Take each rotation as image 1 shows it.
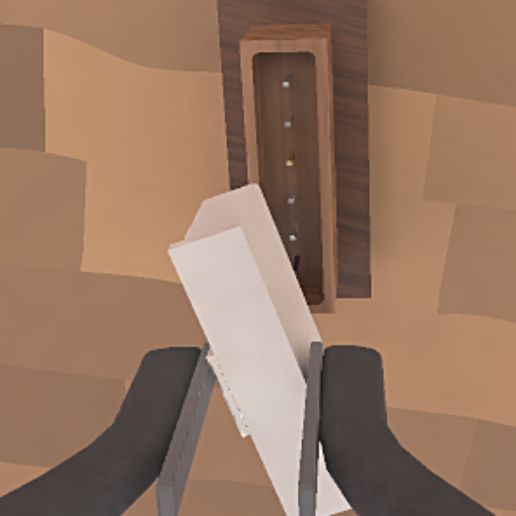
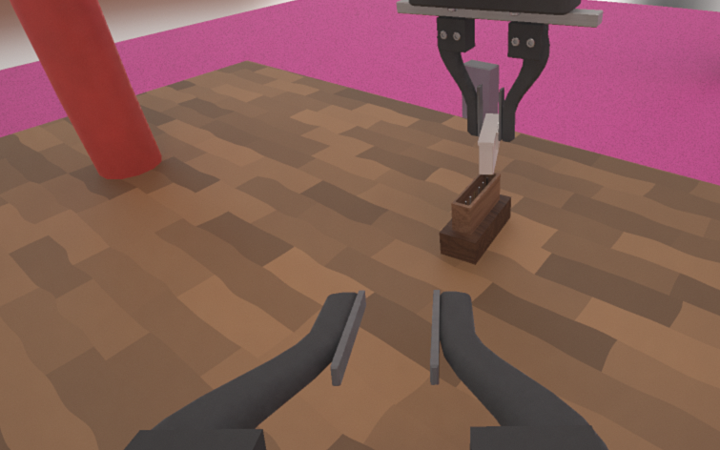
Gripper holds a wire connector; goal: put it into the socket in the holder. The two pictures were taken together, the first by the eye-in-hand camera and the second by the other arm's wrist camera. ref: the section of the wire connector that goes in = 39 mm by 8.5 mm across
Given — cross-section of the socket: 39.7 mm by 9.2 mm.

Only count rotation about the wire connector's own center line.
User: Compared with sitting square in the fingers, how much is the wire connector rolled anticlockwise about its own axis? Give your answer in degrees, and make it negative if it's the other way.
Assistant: 19
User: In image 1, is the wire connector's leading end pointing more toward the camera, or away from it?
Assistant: Away
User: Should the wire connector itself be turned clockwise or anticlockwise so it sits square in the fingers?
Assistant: Clockwise
